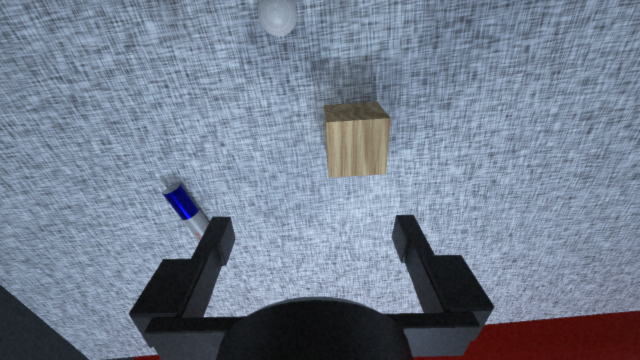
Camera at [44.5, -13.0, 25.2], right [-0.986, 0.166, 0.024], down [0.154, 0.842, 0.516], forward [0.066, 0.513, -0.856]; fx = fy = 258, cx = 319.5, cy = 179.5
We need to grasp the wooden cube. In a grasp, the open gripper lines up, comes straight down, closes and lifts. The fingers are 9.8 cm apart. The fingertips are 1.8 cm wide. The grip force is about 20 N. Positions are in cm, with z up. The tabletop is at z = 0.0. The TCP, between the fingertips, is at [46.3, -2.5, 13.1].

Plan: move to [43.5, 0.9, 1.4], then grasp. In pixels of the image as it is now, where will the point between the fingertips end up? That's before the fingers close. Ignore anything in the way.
[345, 173]

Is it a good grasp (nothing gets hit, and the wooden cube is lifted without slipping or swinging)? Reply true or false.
false
